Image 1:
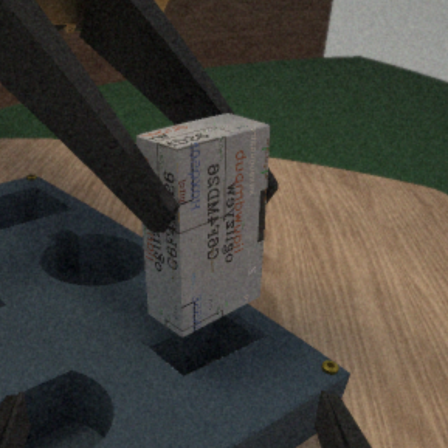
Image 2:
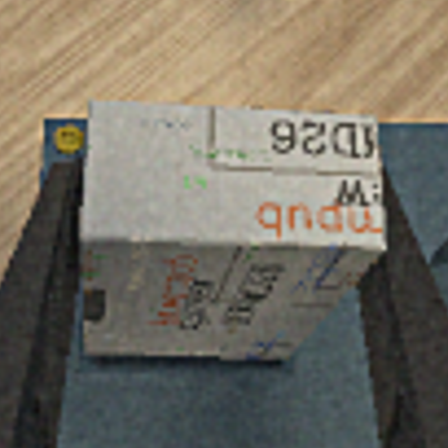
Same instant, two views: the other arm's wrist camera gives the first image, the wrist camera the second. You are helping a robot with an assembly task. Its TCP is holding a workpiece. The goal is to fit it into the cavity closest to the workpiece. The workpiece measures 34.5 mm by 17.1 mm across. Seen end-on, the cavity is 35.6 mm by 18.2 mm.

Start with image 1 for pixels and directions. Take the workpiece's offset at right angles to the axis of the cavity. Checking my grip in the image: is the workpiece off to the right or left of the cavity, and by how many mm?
Left, 1.7 mm
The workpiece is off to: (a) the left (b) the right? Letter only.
a
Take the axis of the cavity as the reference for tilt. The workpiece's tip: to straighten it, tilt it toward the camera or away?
Toward, by 2°.
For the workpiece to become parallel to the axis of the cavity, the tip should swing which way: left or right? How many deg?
left, 6 degrees
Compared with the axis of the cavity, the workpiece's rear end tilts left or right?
left
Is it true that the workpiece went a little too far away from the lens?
Yes
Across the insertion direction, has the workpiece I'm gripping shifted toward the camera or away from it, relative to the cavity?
It has shifted away from the camera.
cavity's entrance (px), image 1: (206, 338)
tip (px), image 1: (205, 305)
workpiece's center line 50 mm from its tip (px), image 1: (205, 162)
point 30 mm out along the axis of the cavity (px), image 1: (216, 261)
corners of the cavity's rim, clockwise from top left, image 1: (148, 342), (225, 310), (260, 334), (184, 371)
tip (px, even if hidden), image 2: (187, 308)
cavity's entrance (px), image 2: (187, 316)
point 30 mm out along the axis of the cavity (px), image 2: (186, 259)
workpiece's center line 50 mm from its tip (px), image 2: (224, 204)
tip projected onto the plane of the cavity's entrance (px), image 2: (187, 328)
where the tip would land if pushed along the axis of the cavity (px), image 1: (201, 335)
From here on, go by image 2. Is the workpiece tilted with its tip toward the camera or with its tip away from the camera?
It's tilted 3° with its tip away from the camera.
